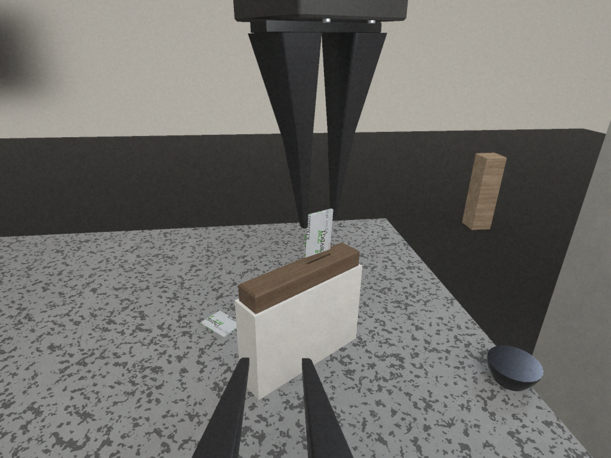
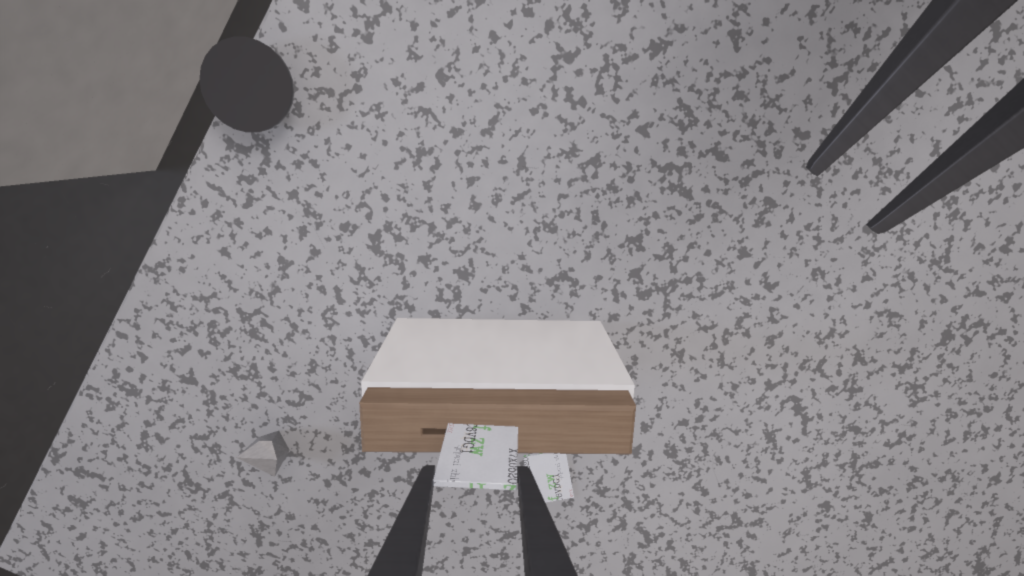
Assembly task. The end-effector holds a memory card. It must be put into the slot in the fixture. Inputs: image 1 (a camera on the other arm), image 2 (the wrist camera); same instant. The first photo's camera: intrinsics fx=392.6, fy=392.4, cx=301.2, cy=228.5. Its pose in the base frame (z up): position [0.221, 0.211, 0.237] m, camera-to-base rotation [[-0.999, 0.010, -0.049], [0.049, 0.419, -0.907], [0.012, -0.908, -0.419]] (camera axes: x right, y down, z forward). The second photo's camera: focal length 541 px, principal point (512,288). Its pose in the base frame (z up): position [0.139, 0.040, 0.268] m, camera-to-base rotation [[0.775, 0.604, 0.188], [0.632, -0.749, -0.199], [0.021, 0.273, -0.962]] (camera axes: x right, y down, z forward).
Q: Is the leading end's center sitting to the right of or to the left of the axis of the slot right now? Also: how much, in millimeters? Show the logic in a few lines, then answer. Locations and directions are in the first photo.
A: Leading end at (317,253), slot at (318,258)
Gap along the axis ≈ 12.1 mm
Pushed straight in, it lands at (316,267)
Its miss has a component of 1.7 px to the left
Scale that way ≈ 1.32 px/mm
Offset = 1.7 / 1.32 = 1.3 mm
=> 1.3 mm left
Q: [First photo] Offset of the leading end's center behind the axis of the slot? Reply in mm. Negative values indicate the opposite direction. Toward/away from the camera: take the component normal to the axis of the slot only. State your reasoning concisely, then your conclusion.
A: The first photo: leading end at (317,253), slot at (318,258)
The second photo: leading end at (483,427), slot at (455,432)
Let g be the gap along the axis, d the offset away from the first photo's camera, and s the offset to the right in the first photo
s ≈ -1.3 mm
In the first photo it looks 3.8 mm out along the axis: 0.87 g + 0.48 d = 3.8
In the second photo it looks 9.3 mm across the axis (right is positive): -0.58 d - 0.81 s = 9.3
Solving: g = 12.2 mm, d = -14.2 mm
=> -14.2
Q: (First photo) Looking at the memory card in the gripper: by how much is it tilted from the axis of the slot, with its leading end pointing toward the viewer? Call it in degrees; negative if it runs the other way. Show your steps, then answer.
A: Leading end at (317,253)
30 mm back along its center line: (319,214)
If it were straight, that would be at (318,215)
The difference has a component of 0.5 px away from the viewer
At about 0.55 px/mm, that's 0.5 / 0.55 = 0.9 mm
Its back end leans asin(0.9 / 30) = 2° that way, so its leading end points toward the viewer
=> +2
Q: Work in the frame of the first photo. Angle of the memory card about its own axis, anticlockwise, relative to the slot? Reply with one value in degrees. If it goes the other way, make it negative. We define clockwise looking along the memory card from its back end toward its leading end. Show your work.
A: Across its leading end, its midline runs from (304,257) to (329,248)
Matched to the slot, that would run from (304,257) to (328,248)
So it's rolled about 1° clockwise
=> -1
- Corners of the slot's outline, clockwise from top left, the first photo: (305,262), (328,253), (330,254), (307,263)
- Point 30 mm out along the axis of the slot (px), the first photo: (319,222)
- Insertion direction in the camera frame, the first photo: [-0.01, 0.91, 0.42]
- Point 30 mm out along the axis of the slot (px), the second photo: (447,482)
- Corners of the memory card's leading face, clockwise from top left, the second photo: (448,423), (517,426), (517,432), (448,428)
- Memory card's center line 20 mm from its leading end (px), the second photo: (478,461)
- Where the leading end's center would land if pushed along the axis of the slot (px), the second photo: (484,410)
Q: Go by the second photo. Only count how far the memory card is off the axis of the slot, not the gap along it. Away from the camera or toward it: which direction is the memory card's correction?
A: Away from the camera.
